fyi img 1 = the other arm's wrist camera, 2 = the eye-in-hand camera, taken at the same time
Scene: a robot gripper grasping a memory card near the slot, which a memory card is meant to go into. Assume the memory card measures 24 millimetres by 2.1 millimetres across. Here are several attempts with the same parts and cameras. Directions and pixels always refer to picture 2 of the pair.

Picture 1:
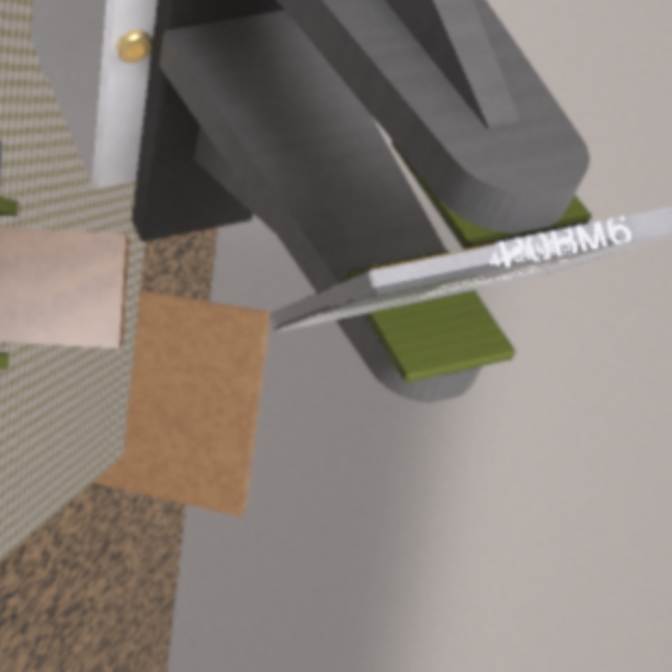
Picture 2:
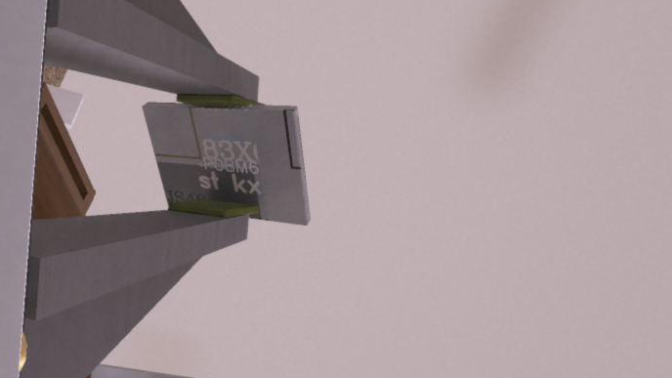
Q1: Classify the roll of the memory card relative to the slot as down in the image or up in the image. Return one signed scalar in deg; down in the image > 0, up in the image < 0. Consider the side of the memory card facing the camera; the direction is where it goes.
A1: -10

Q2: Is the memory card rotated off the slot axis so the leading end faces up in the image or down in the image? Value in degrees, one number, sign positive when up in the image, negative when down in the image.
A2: 6

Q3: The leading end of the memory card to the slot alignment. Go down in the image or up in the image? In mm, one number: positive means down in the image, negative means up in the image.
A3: -1
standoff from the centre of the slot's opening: 20 mm

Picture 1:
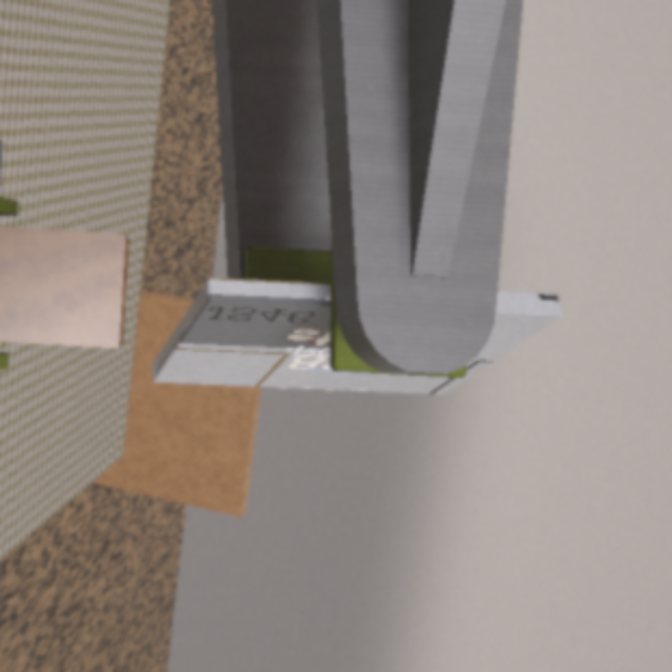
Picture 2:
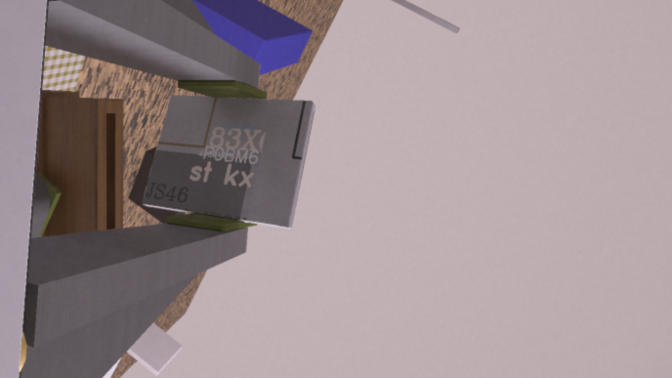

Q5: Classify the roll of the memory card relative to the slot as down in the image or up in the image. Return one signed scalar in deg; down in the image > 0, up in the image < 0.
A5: -22

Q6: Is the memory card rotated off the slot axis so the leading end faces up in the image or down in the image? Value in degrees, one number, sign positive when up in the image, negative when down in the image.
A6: 1

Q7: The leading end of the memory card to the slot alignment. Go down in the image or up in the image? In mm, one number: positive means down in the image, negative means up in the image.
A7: 6
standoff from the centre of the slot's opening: 9 mm

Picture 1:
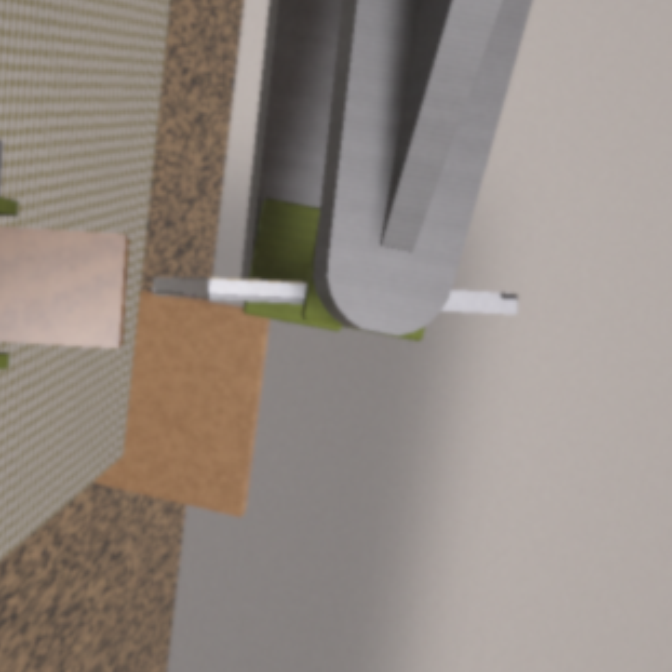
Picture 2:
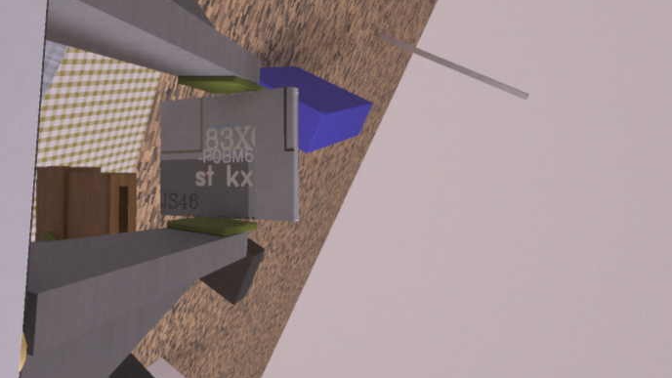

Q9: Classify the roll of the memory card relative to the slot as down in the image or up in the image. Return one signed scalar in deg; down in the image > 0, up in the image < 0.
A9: 0

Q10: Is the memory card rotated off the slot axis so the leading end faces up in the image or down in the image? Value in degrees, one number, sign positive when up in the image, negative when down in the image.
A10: 0

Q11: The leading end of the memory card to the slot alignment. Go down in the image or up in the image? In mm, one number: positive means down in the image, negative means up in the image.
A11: 18
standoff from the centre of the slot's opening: 12 mm

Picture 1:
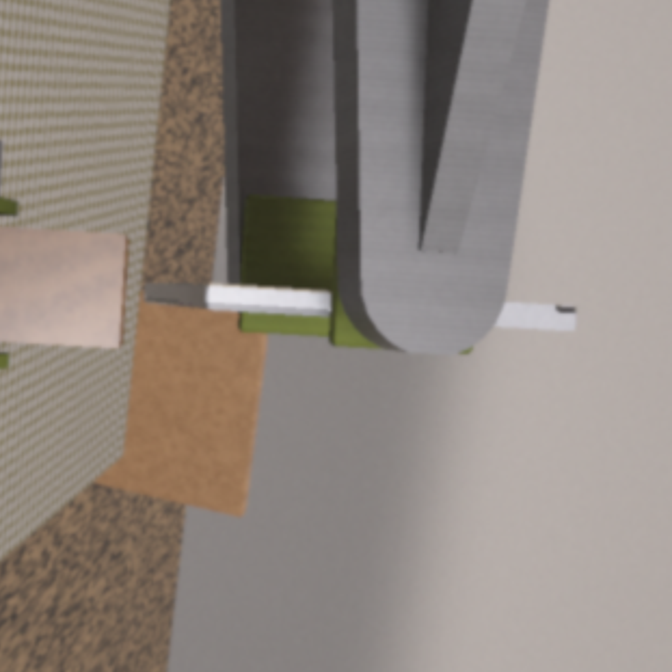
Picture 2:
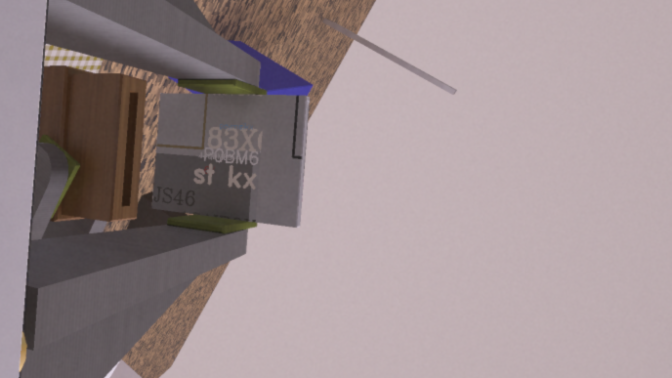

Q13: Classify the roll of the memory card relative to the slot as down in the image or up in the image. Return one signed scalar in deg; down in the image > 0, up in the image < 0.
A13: 0

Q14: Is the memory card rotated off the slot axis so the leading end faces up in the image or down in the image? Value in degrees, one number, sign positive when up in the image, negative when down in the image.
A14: 0

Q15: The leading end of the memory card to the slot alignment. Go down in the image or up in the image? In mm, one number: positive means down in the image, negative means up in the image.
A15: 0
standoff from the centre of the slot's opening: 7 mm

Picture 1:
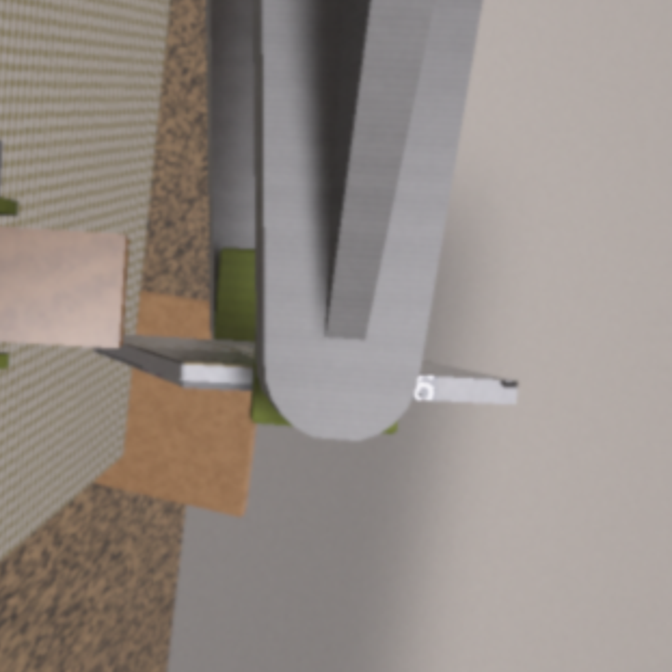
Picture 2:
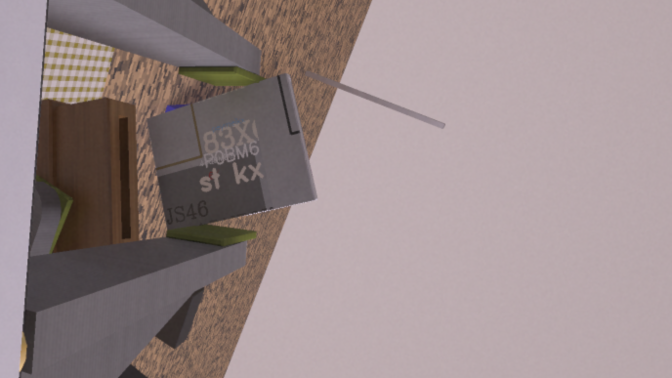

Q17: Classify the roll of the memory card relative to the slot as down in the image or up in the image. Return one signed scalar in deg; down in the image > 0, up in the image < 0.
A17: 3

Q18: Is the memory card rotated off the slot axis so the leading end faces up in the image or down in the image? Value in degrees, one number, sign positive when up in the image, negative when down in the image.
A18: -8
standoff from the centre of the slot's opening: 4 mm
